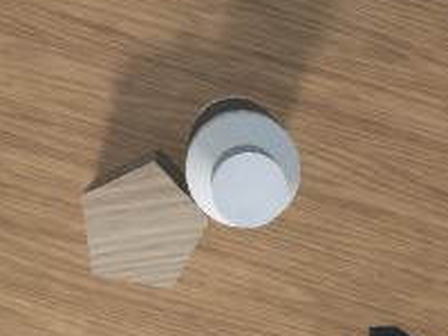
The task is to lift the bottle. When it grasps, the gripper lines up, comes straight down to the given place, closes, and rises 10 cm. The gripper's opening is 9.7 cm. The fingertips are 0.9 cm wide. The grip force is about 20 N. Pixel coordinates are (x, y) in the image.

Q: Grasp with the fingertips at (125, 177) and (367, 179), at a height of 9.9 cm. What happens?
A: It's held firmly, and lifts cleanly.
